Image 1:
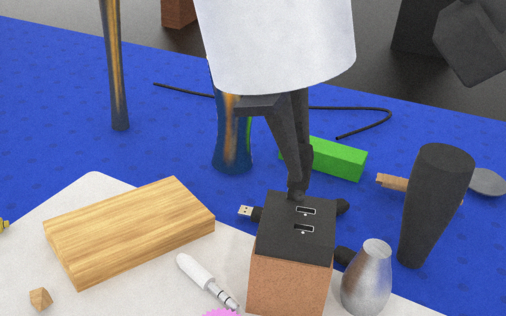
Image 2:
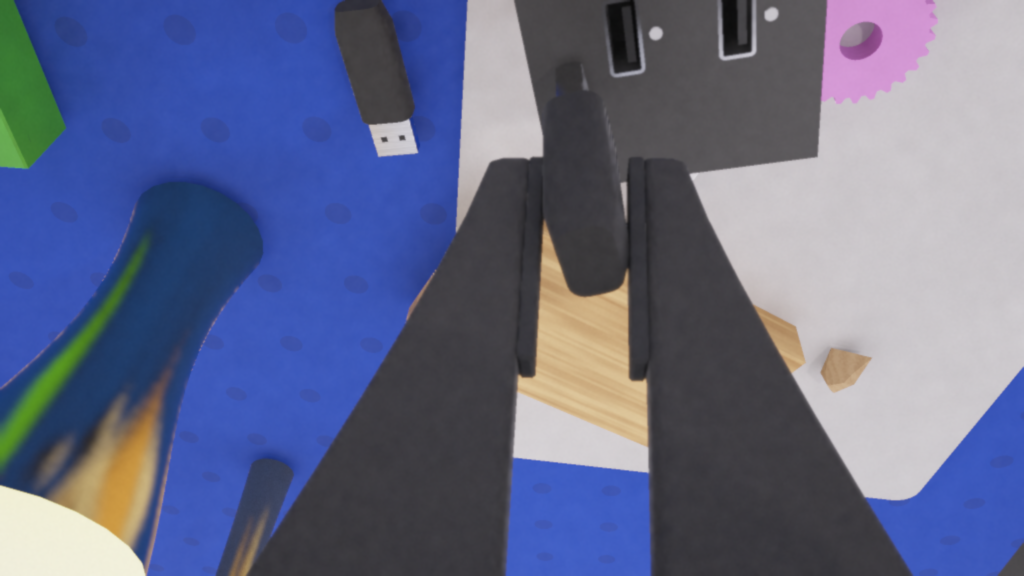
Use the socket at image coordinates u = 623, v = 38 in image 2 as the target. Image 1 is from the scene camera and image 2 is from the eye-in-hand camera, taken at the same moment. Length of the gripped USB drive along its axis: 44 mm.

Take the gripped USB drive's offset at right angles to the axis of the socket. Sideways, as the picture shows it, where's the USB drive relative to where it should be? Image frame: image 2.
Too far left
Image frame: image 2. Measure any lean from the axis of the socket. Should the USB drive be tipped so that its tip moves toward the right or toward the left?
Its tip should move toward the right.
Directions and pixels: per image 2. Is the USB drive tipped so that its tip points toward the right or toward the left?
Its tip points toward the left.
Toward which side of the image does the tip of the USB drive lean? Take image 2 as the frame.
Left
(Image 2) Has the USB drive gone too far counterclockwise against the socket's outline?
Yes
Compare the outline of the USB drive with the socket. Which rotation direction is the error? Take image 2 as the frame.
Counterclockwise
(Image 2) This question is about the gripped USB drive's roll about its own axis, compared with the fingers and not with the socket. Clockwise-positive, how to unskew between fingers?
+15°
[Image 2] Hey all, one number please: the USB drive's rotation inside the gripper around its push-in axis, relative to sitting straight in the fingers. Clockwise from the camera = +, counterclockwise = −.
-15°
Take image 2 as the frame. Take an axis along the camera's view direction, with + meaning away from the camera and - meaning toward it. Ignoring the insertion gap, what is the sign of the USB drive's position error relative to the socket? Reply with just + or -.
+
